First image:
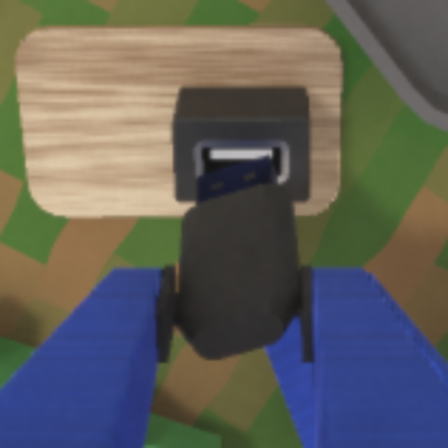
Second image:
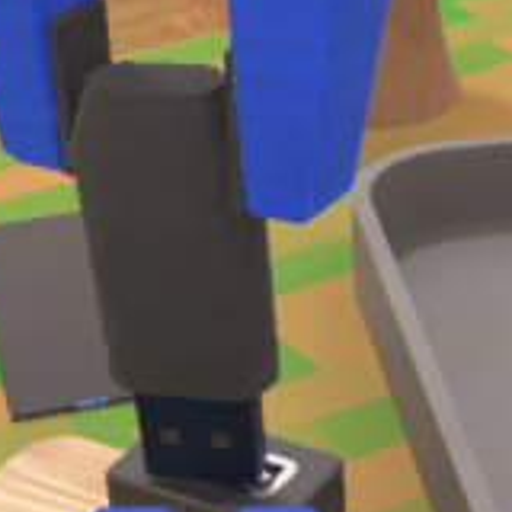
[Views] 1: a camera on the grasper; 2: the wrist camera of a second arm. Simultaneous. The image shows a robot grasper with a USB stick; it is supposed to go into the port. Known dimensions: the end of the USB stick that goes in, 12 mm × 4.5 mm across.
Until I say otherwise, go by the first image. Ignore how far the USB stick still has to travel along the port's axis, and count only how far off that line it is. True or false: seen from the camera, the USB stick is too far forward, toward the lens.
False

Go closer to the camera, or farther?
Closer.

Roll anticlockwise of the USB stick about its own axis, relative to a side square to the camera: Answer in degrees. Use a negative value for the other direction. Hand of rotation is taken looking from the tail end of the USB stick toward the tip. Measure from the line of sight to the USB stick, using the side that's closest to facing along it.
19

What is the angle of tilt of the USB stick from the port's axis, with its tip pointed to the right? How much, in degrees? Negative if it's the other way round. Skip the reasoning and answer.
-2

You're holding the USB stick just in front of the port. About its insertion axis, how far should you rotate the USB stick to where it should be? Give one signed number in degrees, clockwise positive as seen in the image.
+18°

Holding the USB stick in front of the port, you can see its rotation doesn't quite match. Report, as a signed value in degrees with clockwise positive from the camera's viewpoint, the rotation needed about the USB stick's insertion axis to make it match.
+18 degrees

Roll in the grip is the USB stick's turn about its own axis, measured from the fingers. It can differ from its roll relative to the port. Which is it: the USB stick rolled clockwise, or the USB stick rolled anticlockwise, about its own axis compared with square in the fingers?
anticlockwise

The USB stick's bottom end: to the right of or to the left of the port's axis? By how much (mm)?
0 mm

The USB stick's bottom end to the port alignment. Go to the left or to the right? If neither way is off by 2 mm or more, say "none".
none

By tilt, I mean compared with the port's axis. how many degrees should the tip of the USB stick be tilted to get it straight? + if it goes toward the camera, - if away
-6°

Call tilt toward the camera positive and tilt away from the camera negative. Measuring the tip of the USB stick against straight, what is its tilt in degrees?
+6°

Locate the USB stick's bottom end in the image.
[237, 176]

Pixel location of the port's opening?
[241, 161]

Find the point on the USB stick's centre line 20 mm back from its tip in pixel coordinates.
[237, 241]

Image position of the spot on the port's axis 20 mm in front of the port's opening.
[238, 212]

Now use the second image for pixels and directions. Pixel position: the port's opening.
[224, 464]

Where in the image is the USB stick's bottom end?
[207, 467]

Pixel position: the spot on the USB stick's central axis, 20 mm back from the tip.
[185, 308]

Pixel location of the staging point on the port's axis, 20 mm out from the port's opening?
[211, 294]

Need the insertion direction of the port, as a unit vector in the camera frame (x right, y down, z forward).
[0.05, 0.78, 0.62]

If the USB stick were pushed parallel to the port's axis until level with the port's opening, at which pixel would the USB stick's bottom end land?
[207, 473]

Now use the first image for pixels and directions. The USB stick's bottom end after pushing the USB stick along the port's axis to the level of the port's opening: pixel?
[237, 175]

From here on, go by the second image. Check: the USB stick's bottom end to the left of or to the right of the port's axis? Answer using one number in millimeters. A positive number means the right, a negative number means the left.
-2

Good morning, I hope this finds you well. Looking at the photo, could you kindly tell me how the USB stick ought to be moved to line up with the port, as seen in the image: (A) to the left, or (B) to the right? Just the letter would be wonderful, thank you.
B
